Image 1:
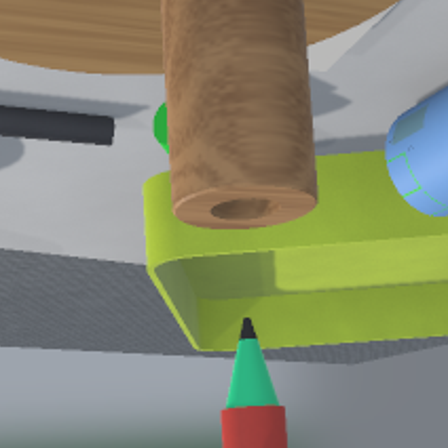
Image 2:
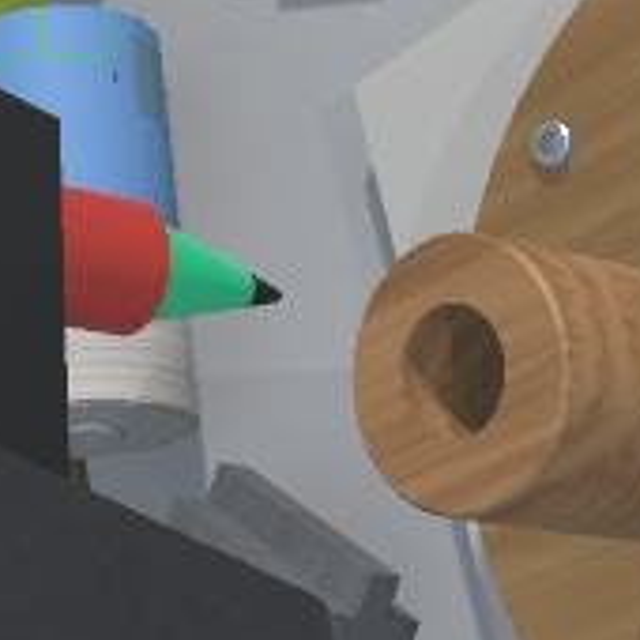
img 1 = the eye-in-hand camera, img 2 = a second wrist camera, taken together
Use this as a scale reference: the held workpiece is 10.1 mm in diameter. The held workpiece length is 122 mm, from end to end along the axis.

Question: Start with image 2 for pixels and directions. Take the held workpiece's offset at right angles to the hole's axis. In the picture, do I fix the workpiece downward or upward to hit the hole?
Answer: Fix it downward in the picture.
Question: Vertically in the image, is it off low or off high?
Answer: High
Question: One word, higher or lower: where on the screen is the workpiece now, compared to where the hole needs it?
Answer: higher
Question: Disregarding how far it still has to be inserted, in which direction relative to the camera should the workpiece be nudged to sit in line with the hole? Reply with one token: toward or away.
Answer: toward
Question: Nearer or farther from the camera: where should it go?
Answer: nearer
